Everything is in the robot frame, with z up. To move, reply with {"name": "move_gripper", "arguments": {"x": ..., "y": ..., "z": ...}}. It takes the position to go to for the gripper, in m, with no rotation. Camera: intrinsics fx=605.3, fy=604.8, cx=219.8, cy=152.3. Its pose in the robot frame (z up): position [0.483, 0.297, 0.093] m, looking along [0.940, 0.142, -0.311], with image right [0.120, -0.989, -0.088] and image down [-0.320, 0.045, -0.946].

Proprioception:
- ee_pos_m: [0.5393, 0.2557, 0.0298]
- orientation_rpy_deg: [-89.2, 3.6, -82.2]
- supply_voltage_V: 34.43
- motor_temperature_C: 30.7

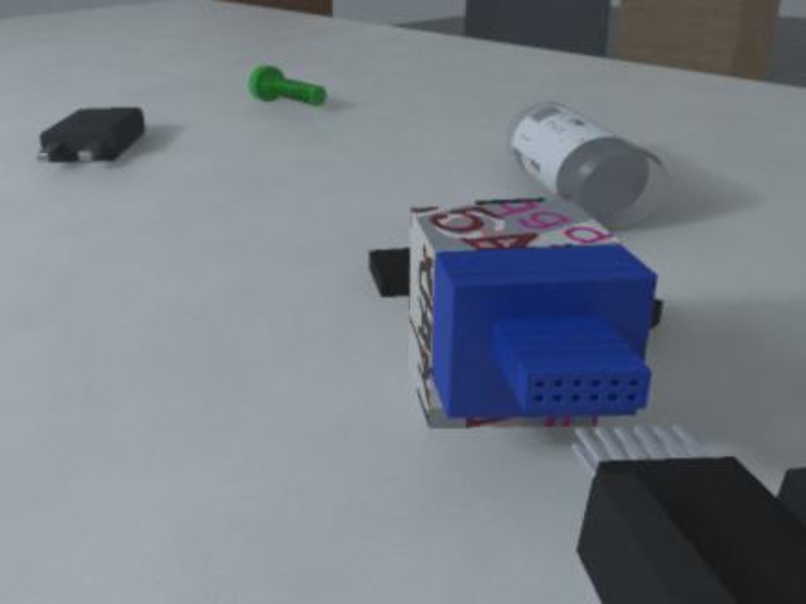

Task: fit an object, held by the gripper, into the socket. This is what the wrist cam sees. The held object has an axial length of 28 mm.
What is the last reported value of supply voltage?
34.43 V
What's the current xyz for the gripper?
[0.5393, 0.2557, 0.0298]
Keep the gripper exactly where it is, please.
{"name": "move_gripper", "arguments": {"x": 0.5393, "y": 0.2557, "z": 0.0298}}
